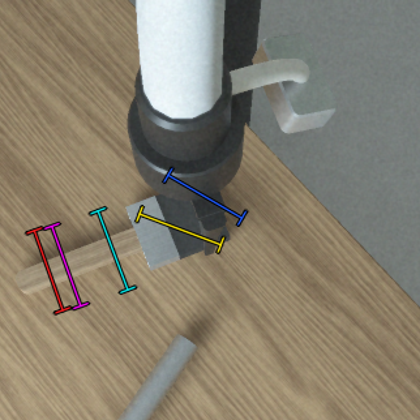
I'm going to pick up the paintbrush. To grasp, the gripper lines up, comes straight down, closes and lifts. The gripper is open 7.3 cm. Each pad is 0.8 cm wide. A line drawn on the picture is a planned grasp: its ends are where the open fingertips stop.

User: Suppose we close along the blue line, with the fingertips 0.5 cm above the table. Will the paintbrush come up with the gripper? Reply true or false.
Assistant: false
